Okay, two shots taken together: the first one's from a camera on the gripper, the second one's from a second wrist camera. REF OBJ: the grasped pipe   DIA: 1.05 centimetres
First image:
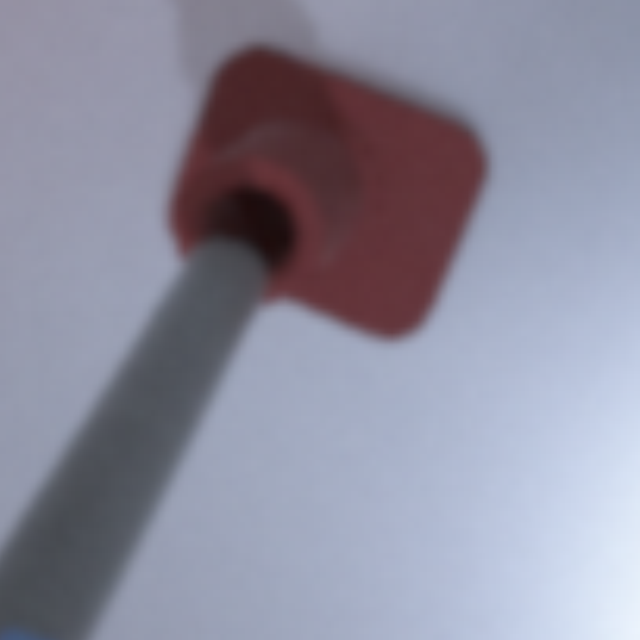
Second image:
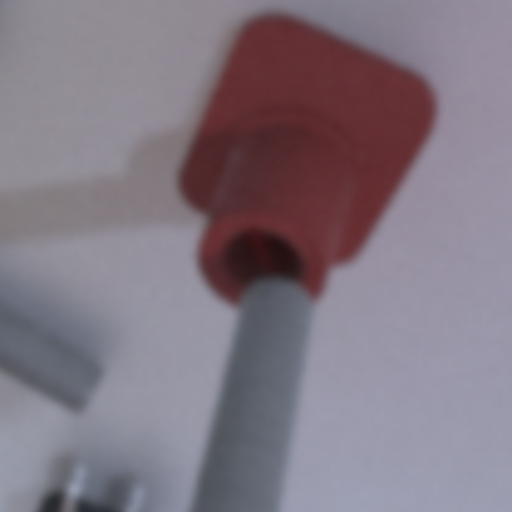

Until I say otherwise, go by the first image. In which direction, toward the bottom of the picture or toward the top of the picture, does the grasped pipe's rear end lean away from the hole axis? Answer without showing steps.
Down

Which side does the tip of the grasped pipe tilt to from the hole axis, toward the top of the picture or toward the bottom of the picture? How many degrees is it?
Up, 4°

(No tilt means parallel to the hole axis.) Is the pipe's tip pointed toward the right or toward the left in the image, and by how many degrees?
Toward the left, 6°

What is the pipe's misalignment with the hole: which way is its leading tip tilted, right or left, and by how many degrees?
Left, 6 degrees

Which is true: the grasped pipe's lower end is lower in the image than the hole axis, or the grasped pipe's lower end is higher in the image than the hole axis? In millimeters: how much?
Lower, 4.0 mm

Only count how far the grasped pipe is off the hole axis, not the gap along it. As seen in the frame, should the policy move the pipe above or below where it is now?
Above
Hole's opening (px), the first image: [247, 233]
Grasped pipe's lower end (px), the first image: [223, 281]
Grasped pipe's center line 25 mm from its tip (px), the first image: [174, 369]
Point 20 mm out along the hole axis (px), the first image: [196, 280]
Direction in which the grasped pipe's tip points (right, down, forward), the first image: [0.31, -0.25, 0.91]
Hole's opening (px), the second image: [261, 267]
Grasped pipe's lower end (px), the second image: [277, 310]
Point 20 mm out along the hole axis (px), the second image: [228, 365]
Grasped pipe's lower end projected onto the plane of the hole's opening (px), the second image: [288, 275]
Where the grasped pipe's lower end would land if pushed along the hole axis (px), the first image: [241, 263]
